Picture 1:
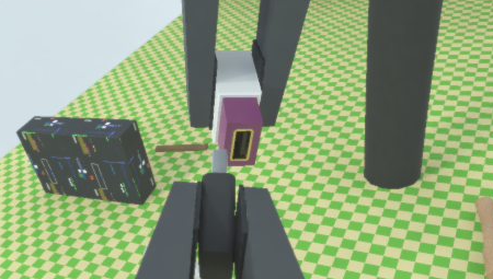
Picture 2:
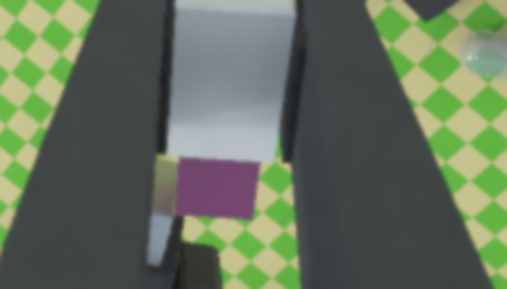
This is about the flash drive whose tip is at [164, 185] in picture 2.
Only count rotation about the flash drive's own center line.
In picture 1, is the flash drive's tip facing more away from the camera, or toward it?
Away
